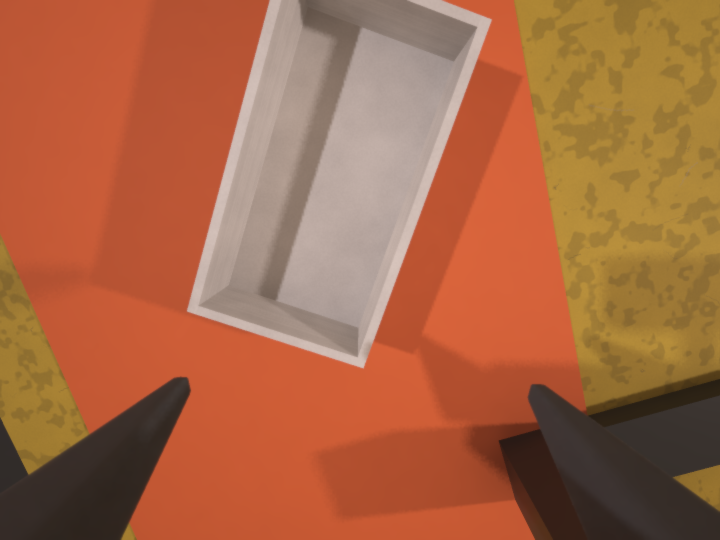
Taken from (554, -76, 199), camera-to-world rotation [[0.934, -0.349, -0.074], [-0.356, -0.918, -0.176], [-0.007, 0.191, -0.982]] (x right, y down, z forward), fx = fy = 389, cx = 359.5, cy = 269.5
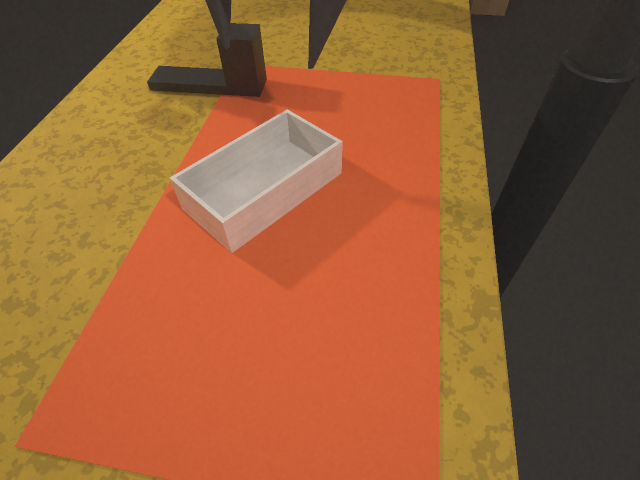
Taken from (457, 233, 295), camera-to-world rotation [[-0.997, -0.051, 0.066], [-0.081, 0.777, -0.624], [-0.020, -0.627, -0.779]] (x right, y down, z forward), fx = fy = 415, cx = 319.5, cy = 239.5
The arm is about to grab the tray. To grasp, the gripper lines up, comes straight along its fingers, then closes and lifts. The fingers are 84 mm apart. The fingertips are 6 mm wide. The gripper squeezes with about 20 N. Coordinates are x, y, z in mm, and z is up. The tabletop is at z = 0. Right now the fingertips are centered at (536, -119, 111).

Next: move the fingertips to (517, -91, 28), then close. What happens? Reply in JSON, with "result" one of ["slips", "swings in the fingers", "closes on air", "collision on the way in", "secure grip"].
{"result": "collision on the way in"}

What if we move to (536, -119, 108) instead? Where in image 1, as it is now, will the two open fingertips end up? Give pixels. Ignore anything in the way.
(194, 380) and (526, 386)

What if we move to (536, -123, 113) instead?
(191, 401) and (536, 408)

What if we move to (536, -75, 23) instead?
(232, 206) and (419, 209)

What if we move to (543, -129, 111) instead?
(230, 409) and (565, 416)
